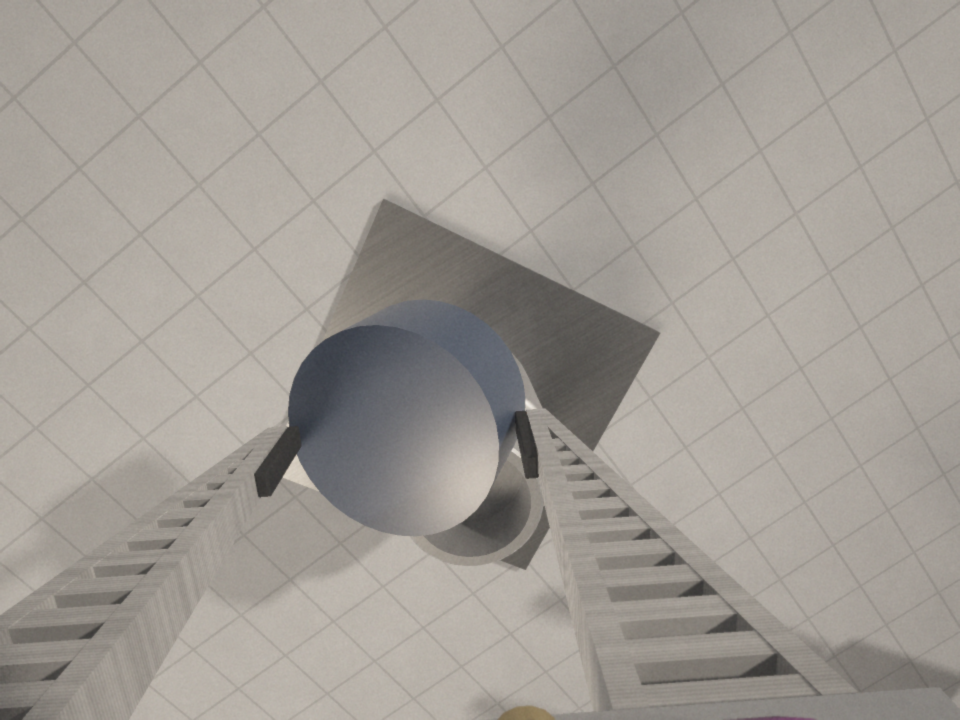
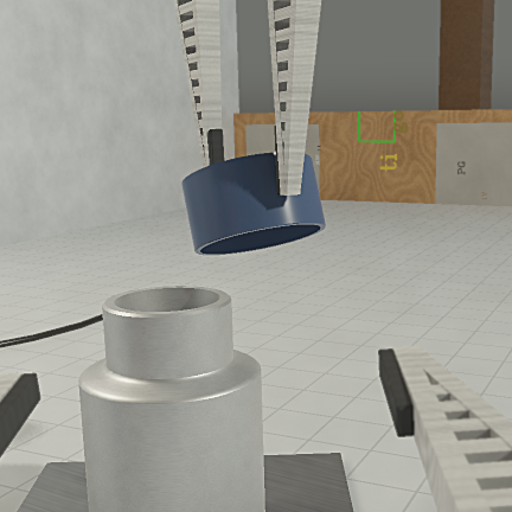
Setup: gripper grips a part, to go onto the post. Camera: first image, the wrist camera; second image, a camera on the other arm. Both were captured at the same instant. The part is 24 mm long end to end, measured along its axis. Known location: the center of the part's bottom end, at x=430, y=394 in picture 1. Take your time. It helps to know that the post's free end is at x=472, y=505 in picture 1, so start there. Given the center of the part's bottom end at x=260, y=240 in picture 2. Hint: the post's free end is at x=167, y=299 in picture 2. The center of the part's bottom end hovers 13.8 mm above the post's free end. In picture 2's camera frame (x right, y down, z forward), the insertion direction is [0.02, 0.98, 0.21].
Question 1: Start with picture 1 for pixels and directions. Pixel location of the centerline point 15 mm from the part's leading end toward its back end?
x=405, y=419

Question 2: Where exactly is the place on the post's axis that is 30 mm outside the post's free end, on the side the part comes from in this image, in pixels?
x=479, y=573

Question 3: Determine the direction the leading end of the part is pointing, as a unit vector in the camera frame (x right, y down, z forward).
[0.28, -0.30, 0.91]

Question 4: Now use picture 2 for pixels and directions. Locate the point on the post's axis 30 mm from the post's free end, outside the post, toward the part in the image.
x=162, y=202

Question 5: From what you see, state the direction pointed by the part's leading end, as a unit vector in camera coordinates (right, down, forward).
[0.20, 0.98, -0.09]

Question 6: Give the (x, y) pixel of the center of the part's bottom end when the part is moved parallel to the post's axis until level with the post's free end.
x=261, y=279

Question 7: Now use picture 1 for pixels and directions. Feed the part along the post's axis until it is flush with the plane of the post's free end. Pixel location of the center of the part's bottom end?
x=431, y=376

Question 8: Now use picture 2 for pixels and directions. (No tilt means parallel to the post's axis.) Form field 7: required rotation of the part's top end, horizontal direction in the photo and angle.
Right, 8.7°

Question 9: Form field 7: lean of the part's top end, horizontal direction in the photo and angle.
Left, 8.7°

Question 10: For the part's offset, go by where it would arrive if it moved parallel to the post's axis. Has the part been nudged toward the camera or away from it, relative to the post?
Away from it

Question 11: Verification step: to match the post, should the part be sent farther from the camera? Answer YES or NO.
NO

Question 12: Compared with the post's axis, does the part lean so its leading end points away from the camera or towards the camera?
Towards

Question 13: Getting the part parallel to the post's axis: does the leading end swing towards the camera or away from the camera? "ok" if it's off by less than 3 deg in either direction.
Away

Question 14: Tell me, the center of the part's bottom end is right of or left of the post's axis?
Right

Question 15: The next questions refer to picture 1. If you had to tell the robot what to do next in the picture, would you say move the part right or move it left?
I'd say move it right.

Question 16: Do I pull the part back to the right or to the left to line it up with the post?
right
